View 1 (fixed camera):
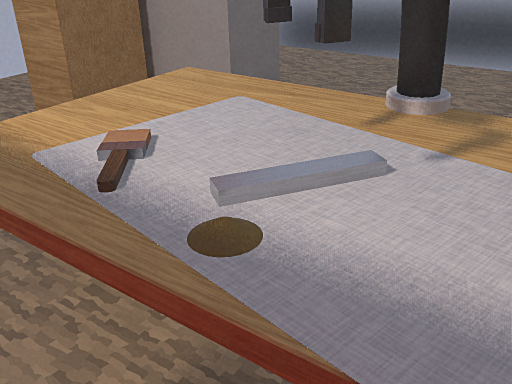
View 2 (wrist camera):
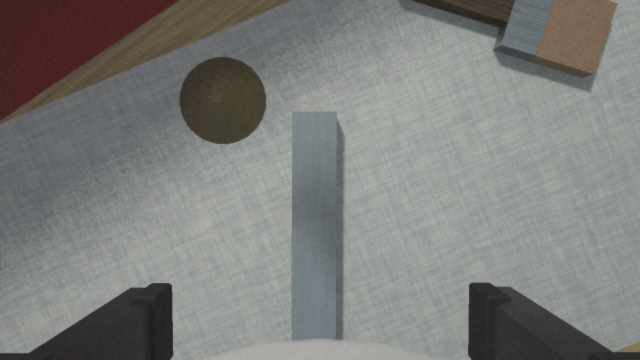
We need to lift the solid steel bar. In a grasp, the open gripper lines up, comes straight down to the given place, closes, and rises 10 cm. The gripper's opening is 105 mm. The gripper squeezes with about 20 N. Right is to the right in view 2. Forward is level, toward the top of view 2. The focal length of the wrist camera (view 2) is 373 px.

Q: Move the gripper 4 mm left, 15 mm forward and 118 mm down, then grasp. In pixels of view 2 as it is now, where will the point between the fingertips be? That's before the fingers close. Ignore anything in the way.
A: (314, 225)

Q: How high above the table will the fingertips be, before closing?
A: 34 mm

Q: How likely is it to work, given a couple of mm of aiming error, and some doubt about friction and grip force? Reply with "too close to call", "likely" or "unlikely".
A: unlikely

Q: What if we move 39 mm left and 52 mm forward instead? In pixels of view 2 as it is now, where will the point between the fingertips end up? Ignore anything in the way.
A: (208, 174)

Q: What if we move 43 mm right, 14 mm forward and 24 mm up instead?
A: (470, 306)
